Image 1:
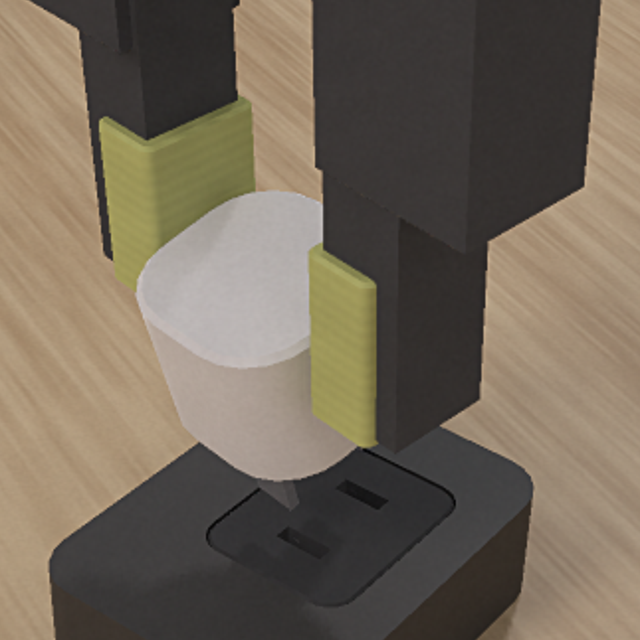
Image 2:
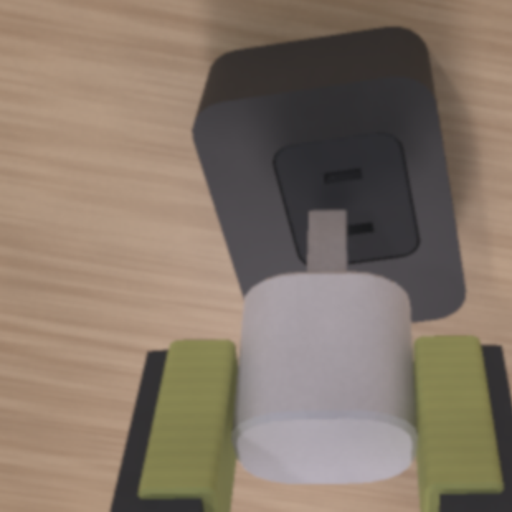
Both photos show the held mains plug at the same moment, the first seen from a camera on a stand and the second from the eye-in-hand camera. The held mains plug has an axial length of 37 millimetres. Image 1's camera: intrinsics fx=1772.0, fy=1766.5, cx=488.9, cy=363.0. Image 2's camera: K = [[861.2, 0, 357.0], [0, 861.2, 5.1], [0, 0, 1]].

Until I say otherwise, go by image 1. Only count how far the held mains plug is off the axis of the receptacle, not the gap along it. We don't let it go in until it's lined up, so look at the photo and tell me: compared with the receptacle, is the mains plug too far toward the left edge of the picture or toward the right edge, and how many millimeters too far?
Toward the left edge, 3 mm

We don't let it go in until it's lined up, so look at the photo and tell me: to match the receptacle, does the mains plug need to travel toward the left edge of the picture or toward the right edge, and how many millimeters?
Toward the right edge, 3 mm

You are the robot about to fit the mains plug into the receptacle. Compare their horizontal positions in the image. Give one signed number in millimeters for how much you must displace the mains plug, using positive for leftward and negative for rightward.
-3 mm

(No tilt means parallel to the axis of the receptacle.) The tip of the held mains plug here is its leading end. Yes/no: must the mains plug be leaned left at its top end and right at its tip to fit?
no

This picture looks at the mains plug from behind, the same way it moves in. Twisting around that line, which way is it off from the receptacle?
Clockwise.

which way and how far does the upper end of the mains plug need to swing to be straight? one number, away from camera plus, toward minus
+11°

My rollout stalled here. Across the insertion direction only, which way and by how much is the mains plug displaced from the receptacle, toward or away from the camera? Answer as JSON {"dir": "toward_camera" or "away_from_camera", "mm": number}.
{"dir": "away_from_camera", "mm": 2}

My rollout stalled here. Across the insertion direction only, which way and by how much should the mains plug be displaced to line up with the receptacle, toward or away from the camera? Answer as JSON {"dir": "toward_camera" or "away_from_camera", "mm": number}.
{"dir": "toward_camera", "mm": 2}
